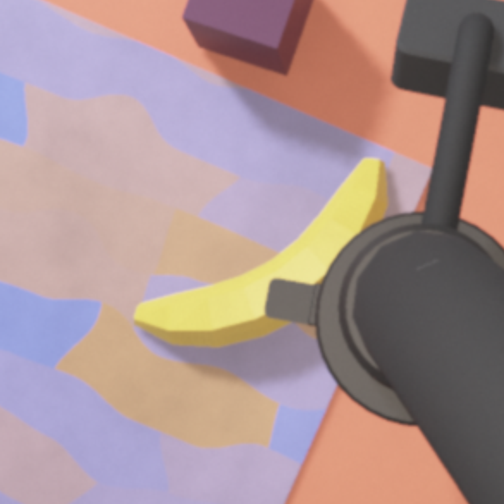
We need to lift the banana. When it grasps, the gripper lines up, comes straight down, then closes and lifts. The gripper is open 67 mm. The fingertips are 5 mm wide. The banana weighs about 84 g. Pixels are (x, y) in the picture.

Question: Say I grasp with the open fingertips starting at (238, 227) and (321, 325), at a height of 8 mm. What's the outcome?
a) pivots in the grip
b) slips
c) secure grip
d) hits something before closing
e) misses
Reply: c
